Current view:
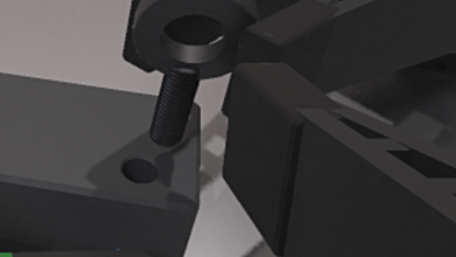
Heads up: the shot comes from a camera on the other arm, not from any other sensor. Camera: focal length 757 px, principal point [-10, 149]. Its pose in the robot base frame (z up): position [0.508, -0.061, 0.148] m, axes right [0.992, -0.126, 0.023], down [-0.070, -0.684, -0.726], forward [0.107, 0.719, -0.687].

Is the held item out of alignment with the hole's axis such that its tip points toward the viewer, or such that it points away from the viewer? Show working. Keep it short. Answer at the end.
If it were straight, the held item would be seen about 49° from end-on
It's seen about 38° from end-on
Its upper end leans 49 - 38 = 11° toward the viewer, so its tip points away from the viewer
Answer: Away
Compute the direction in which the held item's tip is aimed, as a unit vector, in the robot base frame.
[0.06, 0.18, -0.98]
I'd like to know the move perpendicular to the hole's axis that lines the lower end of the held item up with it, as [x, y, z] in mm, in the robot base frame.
[-6.1, -4.1, 0.0]
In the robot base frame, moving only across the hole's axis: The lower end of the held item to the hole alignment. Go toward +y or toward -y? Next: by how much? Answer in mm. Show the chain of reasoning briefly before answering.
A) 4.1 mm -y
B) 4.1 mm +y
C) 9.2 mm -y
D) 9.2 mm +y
Move to the right ≈ -3.9 mm, along [0.91, -0.42, 0.00]
Move away from the viewer ≈ -6.3 mm, along [0.42, 0.91, 0.00]
y: -3.9 × -0.42 + -6.3 × 0.91 = -4.1 mm
Answer: A
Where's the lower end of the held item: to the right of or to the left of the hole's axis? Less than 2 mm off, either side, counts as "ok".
Right
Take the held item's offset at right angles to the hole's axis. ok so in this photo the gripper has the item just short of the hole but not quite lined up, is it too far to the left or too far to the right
too far to the right
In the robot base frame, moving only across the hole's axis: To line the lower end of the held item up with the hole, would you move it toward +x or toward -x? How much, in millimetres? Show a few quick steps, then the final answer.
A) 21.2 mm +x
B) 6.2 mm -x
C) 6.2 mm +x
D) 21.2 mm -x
Move to the right ≈ -3.9 mm, along [0.91, -0.42, 0.00]
Move away from the viewer ≈ -6.3 mm, along [0.42, 0.91, 0.00]
x: -3.9 × 0.91 + -6.3 × 0.42 = -6.2 mm
Answer: B
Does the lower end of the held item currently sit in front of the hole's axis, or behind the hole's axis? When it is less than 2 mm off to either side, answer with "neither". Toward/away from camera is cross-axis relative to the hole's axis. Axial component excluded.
Behind
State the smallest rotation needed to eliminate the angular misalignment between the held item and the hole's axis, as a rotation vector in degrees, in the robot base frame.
[-11, 4, 0]
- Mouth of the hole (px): [140, 169]
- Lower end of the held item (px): [165, 134]
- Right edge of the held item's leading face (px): [181, 138]
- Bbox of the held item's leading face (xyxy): [149, 121, 181, 147]
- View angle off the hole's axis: 46°
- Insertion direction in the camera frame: [-0.02, 0.73, 0.69]
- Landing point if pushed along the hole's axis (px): [160, 155]
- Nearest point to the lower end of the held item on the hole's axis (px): [145, 148]
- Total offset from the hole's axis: 7.4 mm
